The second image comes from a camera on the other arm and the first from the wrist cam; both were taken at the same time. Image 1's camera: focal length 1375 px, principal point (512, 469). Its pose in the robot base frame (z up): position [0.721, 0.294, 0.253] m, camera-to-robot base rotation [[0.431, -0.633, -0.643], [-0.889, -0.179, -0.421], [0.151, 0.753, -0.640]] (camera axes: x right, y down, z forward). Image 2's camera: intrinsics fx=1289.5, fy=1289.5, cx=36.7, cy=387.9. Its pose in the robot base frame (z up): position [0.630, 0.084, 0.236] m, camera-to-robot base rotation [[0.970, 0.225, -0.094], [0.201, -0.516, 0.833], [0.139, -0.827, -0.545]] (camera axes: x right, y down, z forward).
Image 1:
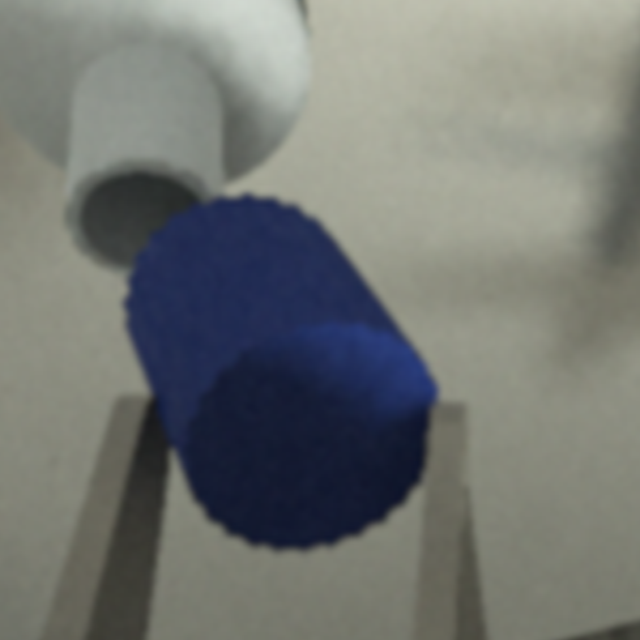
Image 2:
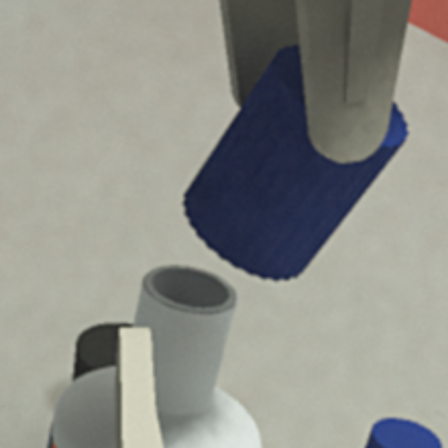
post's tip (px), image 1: (145, 223)
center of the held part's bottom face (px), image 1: (239, 300)
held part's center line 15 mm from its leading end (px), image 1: (281, 376)
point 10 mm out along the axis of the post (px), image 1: (143, 288)
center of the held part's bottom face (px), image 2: (245, 230)
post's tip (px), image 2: (190, 287)
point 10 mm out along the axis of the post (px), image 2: (203, 233)
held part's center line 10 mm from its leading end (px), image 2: (280, 181)
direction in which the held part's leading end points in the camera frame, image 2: [-0.41, 0.64, 0.65]
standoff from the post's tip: 16 mm
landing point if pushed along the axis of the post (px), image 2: (222, 317)
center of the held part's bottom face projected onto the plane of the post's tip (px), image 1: (235, 198)
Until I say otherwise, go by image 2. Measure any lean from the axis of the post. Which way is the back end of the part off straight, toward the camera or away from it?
Toward the camera, by 7°.
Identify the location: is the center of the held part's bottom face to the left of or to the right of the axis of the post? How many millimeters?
6 mm right
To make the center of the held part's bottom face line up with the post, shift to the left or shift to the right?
left
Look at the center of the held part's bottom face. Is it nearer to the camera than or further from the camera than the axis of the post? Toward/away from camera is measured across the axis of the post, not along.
nearer
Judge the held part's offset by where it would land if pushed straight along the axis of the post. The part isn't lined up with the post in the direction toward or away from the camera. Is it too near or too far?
Too near
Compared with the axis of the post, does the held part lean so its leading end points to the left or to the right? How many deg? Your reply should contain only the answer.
19 degrees left
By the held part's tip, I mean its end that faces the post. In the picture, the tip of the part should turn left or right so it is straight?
right
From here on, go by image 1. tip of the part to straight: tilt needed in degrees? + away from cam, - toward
-16°
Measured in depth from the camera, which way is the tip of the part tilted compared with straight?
Away from the camera
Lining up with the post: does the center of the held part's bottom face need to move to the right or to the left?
left
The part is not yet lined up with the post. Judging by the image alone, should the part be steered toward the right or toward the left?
Toward the left
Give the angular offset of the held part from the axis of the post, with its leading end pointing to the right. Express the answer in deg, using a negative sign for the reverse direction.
-12
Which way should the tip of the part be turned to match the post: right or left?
Right
